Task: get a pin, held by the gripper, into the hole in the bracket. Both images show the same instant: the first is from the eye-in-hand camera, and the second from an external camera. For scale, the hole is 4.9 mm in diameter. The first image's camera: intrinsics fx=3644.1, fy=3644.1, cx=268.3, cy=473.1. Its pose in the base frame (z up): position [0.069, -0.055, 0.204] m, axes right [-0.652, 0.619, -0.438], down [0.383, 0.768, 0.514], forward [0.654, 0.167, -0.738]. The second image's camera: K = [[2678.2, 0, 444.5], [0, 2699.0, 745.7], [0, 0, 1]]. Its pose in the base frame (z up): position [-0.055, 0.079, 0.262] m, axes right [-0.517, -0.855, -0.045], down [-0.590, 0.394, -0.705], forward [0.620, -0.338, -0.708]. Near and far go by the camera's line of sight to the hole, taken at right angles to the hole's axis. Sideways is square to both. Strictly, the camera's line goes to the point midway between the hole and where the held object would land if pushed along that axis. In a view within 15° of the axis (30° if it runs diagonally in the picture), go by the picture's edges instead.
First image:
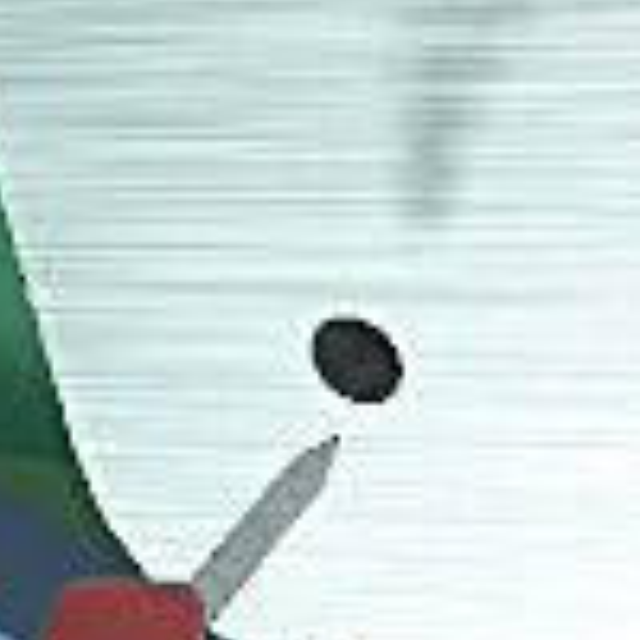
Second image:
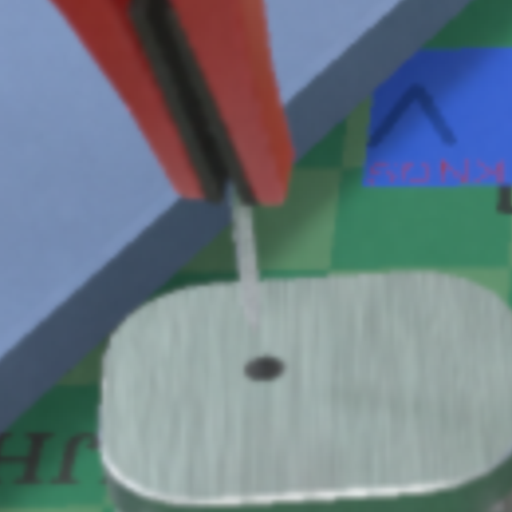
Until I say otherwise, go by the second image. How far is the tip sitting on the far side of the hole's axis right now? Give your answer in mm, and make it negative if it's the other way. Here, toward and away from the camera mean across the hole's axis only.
-1.9
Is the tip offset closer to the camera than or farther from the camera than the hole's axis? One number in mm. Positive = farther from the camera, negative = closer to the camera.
-1.9
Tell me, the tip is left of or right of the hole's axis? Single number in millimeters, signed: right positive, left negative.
-0.6
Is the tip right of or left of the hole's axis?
left
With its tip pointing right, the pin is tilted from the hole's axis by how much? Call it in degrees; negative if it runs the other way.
0
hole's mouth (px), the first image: [356, 360]
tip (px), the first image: [337, 438]
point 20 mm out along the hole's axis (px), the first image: [165, 583]
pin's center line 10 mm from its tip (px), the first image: [242, 552]
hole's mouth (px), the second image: [264, 368]
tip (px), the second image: [255, 333]
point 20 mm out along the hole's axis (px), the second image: [248, 225]
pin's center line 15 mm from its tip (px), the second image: [242, 224]
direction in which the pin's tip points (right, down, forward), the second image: [0.04, 0.71, 0.71]
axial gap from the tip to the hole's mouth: 6.5 mm
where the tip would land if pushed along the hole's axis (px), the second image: [260, 379]
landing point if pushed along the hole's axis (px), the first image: [395, 369]
